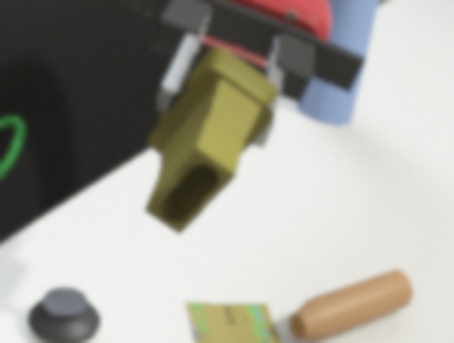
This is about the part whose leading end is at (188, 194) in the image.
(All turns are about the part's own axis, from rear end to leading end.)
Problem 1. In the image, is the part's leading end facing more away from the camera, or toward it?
toward
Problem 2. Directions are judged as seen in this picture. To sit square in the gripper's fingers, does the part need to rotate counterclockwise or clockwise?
counterclockwise
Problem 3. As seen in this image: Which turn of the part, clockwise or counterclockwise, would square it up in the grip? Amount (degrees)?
counterclockwise, 16 deg
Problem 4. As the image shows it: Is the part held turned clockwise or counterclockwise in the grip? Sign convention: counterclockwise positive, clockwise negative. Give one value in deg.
-16
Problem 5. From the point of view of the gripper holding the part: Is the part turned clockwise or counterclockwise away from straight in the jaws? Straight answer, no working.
counterclockwise
